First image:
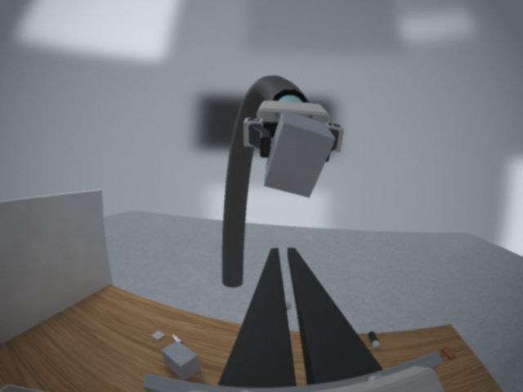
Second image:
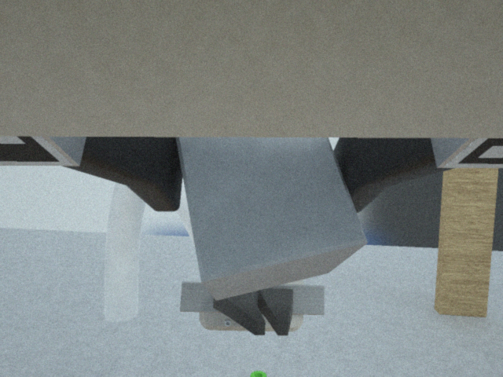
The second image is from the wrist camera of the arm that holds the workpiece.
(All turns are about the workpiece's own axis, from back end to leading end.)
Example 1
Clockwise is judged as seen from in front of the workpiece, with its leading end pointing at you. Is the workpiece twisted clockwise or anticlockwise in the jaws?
clockwise
